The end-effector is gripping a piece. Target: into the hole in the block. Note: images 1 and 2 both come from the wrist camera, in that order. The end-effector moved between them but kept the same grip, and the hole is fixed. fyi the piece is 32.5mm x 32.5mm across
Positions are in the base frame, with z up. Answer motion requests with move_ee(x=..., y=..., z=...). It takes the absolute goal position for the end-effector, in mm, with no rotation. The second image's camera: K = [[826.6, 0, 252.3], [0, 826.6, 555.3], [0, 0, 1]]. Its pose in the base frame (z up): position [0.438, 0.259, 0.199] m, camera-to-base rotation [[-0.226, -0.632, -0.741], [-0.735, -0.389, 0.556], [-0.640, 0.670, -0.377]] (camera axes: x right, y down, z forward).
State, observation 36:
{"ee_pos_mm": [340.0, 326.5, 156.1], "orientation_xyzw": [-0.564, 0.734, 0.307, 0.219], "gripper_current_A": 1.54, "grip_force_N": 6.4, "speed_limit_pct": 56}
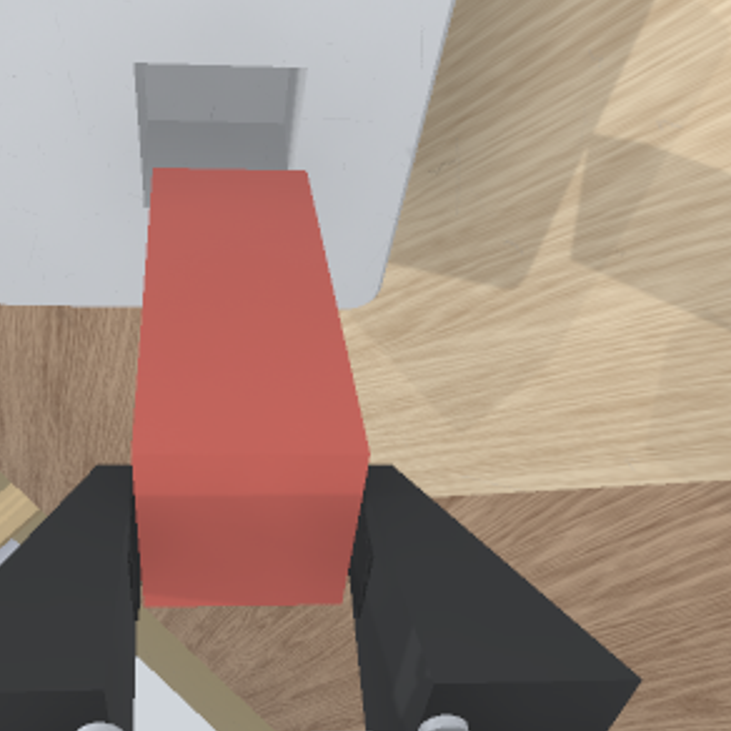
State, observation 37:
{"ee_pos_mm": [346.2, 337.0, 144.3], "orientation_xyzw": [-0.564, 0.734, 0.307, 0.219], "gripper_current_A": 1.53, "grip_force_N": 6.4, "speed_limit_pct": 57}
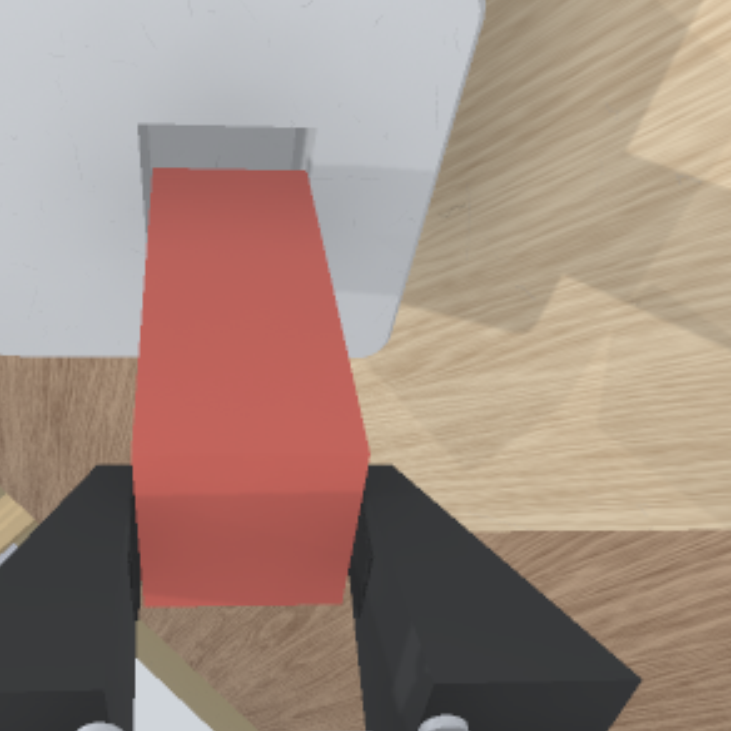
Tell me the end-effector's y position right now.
337.0 mm
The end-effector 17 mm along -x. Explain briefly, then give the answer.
Now at [346.2, 337.0, 144.3]
Move by [-17.0, 0.0, 0.0]
x: 346.2 - 17.0 = 329.2
y: 337.0 + 0.0 = 337.0
z: 144.3 + 0.0 = 144.3
=> move_ee(x=329.2, y=337.0, z=144.3)
